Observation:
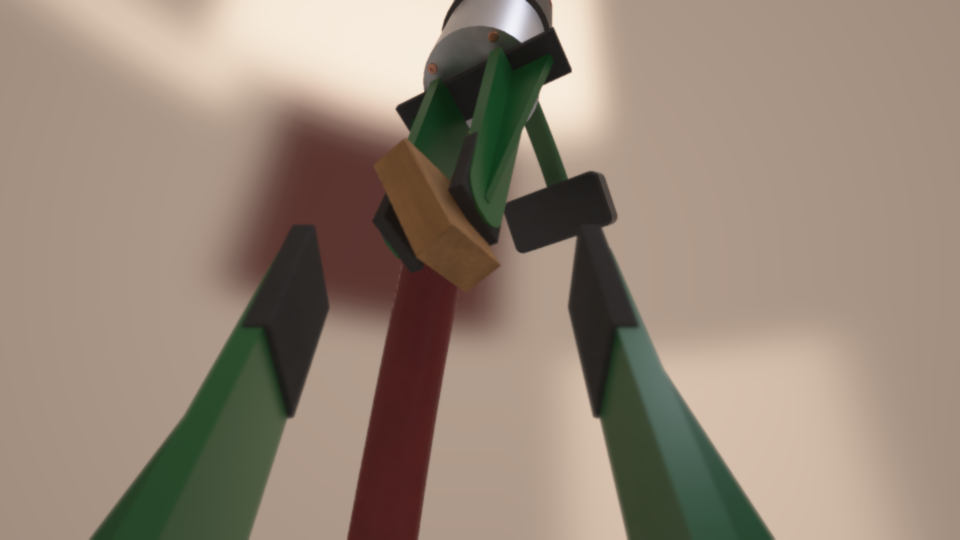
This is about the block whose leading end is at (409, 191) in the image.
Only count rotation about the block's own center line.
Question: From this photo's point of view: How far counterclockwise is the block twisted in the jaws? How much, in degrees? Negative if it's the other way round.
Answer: +22

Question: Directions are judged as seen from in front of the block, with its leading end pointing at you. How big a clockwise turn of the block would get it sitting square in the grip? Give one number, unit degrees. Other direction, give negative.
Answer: +22

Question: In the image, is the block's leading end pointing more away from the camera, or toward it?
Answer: toward
